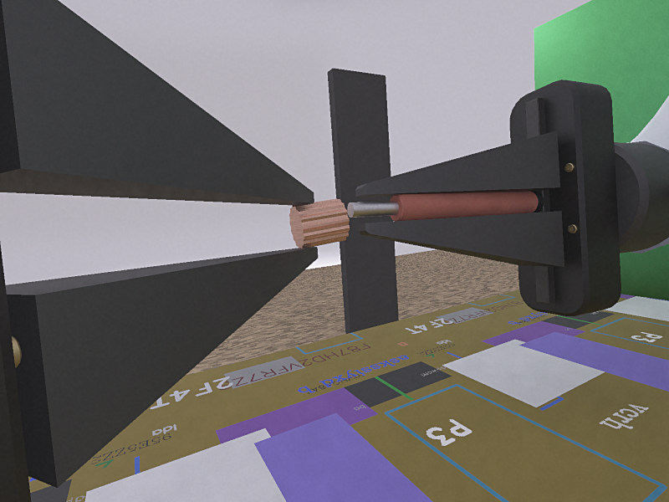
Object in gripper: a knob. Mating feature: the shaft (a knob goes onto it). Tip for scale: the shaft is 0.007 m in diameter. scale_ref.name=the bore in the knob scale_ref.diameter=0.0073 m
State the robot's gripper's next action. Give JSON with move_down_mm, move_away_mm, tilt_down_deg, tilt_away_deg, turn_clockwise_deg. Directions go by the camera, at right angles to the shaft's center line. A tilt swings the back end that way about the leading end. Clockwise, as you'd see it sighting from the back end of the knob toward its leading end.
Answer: {"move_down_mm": -4.3, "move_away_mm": -2.4, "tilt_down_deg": -7, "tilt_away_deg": -1, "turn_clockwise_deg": 0}
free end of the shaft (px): (350, 210)
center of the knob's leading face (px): (340, 219)
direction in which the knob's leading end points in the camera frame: [0.91, -0.19, 0.36]
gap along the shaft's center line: 4 mm
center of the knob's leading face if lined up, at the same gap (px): (341, 210)
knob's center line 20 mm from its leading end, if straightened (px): (299, 221)
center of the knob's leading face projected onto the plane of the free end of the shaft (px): (348, 219)
